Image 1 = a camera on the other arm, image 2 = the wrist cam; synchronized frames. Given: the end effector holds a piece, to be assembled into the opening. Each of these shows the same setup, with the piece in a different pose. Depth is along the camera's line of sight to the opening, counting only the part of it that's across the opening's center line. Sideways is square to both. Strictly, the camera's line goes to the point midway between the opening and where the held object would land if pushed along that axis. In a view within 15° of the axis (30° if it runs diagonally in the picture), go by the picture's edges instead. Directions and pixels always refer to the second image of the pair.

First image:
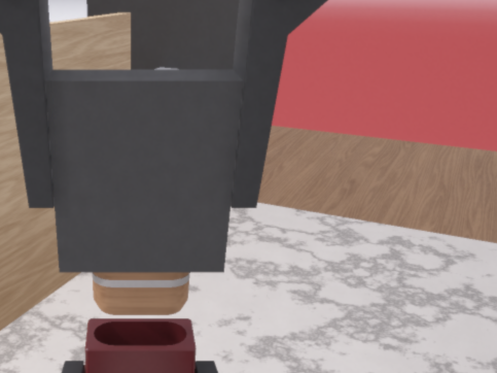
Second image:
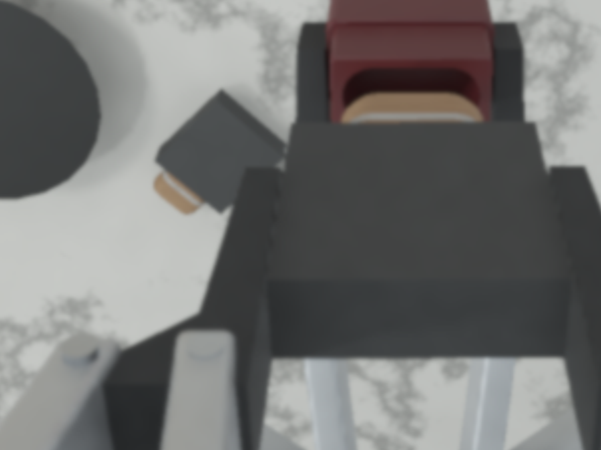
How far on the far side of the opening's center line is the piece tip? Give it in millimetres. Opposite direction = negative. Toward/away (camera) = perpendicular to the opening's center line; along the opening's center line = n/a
0.0

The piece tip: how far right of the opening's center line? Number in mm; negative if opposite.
0.0

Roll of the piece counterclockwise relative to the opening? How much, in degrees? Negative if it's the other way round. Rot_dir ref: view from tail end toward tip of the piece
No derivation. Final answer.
0

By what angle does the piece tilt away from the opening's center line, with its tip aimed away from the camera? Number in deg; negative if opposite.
0
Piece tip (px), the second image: (411, 119)
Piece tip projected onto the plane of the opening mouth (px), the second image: (411, 97)
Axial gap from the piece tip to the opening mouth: 9.2 mm

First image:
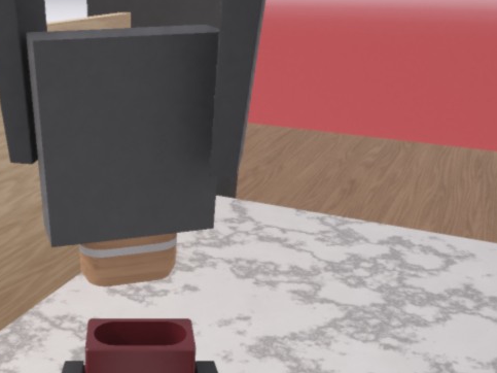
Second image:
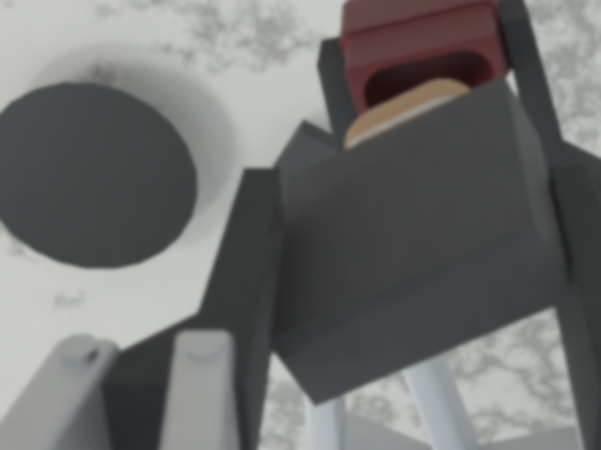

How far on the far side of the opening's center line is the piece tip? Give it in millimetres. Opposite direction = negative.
-2.1

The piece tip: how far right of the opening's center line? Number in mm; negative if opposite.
-3.7

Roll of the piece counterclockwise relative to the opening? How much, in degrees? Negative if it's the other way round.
14

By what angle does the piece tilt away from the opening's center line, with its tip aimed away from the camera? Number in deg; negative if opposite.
0
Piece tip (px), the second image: (412, 119)
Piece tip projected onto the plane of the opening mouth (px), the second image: (409, 78)
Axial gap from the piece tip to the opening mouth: 17.4 mm

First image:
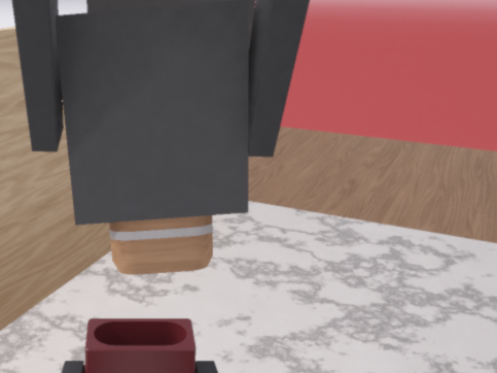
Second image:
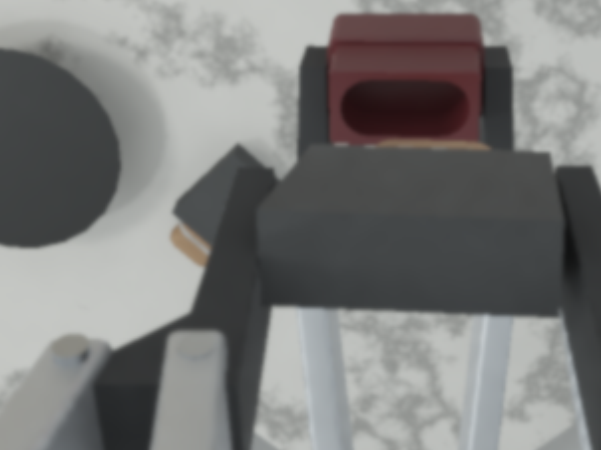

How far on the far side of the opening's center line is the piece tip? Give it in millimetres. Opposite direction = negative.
2.9

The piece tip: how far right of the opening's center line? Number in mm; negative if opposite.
5.7

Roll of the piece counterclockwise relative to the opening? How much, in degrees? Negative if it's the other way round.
0

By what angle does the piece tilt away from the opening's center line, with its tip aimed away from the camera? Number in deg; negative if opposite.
14
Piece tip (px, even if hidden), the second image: (433, 169)
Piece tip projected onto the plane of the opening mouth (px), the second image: (432, 121)
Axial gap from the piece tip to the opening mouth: 22.1 mm

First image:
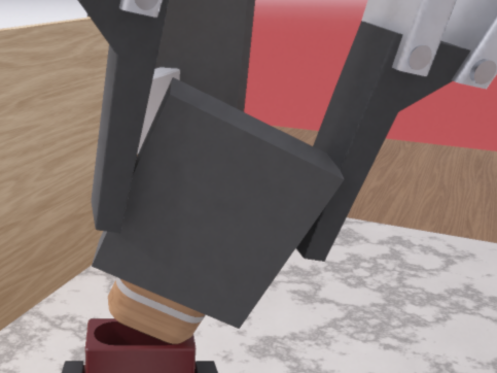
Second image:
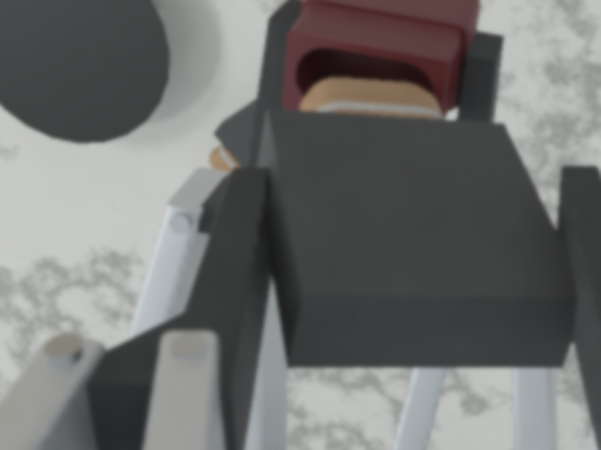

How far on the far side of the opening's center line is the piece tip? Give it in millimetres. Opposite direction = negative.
0.9

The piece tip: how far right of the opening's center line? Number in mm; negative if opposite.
2.2

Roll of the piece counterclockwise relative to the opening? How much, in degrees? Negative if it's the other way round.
-5
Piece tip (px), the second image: (367, 105)
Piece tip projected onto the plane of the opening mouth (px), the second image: (372, 94)
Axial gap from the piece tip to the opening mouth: 4.8 mm

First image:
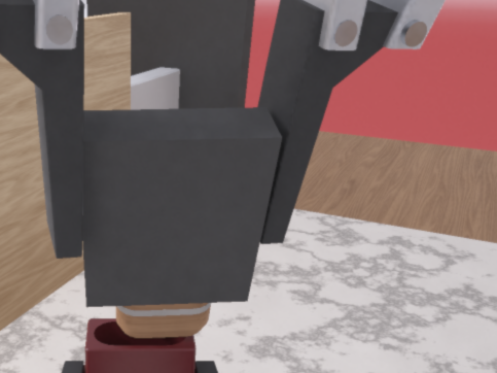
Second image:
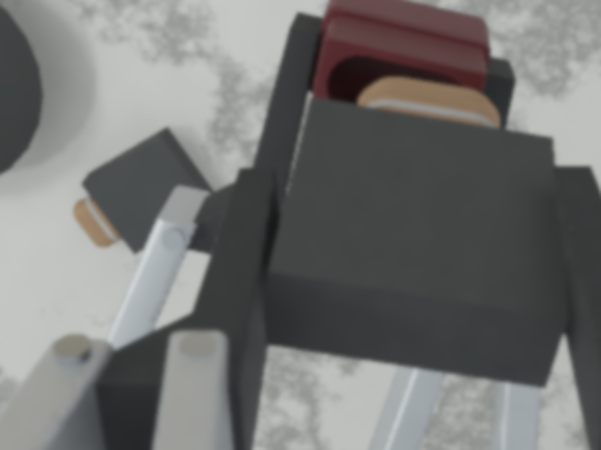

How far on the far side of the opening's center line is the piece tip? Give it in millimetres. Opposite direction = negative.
0.9

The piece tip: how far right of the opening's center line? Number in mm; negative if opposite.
6.0

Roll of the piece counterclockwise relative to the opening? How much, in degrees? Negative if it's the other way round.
4

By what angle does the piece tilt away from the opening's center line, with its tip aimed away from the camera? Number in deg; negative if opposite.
-12
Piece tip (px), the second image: (429, 108)
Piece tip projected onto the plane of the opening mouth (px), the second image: (429, 102)
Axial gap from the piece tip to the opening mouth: 3.1 mm

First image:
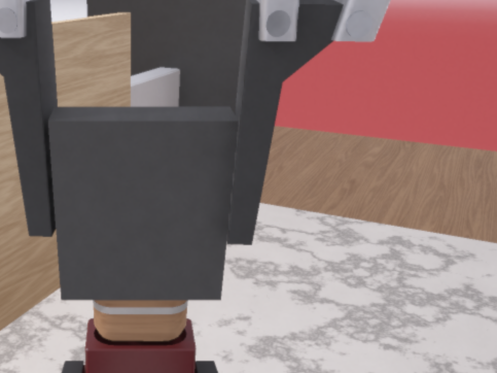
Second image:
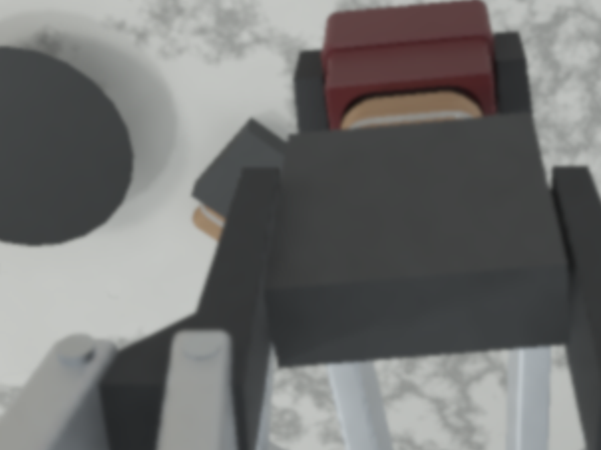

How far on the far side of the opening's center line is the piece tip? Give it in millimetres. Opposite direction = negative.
0.1

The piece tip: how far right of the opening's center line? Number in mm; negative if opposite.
-0.1

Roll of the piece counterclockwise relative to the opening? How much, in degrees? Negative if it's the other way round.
0

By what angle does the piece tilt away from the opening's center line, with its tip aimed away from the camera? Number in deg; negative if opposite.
0
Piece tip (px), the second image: (412, 121)
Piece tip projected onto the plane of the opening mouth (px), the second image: (412, 119)
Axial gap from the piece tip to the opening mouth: 1.0 mm
